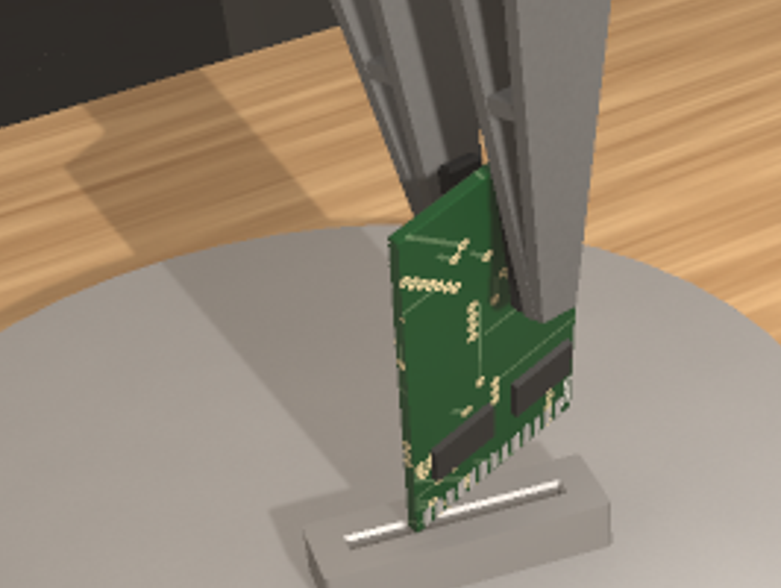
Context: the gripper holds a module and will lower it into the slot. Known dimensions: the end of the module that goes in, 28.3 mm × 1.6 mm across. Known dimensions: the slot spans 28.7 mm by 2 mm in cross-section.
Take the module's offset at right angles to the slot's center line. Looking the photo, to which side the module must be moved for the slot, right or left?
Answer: Left

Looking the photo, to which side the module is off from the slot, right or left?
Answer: Right

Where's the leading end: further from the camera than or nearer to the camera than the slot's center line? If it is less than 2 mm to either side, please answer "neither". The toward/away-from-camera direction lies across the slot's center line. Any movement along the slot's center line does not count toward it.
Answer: further

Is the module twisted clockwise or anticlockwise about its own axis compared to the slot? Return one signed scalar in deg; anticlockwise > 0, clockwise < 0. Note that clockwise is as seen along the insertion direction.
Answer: 25.5

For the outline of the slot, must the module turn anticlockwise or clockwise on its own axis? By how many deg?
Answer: 25.5° clockwise

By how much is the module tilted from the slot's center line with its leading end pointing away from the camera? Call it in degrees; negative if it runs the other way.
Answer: 20.2
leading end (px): [490, 466]
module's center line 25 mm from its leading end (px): [490, 350]
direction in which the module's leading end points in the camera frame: [-0.02, 0.50, 0.87]
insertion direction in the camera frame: [0.06, 0.76, 0.64]
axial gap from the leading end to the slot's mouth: 3 mm
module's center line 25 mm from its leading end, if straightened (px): [476, 302]
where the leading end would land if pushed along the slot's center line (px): [492, 483]
